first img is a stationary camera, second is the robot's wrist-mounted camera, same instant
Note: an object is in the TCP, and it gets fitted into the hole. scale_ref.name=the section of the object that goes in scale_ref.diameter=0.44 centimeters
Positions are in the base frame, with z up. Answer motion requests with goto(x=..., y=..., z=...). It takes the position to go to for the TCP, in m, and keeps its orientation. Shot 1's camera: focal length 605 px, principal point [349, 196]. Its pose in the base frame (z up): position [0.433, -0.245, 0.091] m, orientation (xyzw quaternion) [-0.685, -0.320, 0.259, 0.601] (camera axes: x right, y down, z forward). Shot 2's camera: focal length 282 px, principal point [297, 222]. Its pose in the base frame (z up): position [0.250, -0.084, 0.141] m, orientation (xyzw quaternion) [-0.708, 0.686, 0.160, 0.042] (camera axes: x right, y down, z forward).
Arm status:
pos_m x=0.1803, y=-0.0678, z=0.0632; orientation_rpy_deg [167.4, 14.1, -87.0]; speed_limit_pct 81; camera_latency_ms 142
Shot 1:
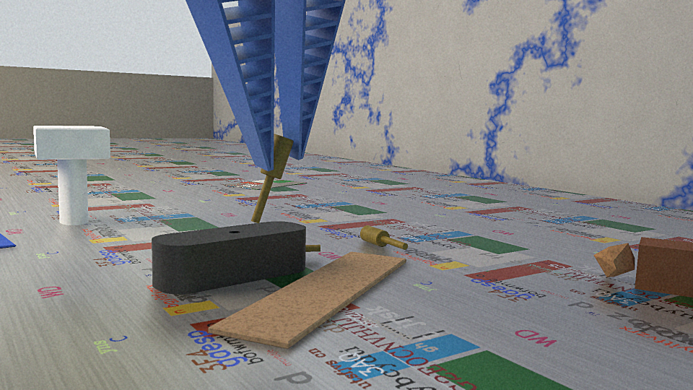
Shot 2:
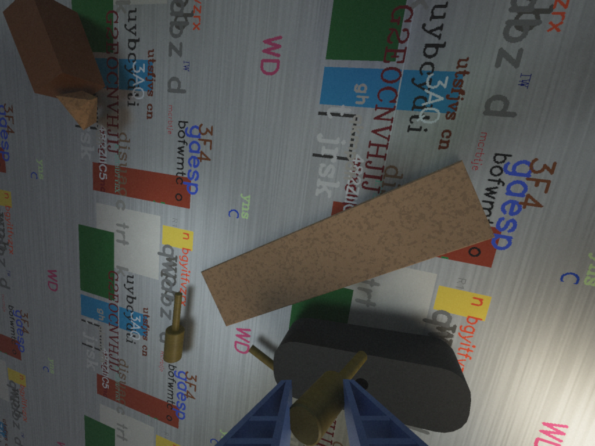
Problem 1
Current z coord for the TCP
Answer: 0.0632
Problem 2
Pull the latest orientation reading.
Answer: [167.4, 14.1, -87.0]
